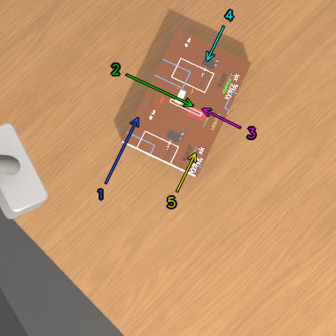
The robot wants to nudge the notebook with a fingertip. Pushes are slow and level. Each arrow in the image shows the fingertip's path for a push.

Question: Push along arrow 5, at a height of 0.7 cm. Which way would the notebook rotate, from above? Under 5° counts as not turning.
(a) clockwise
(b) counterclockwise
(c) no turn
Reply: b
